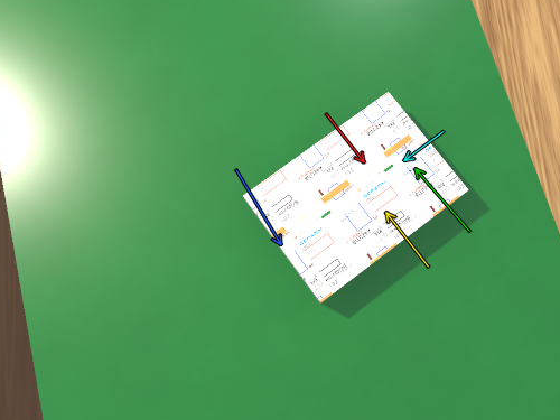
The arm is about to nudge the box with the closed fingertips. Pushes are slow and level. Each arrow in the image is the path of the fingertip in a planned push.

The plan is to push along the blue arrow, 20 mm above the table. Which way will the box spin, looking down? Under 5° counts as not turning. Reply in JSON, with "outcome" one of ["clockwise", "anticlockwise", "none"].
{"outcome": "anticlockwise"}
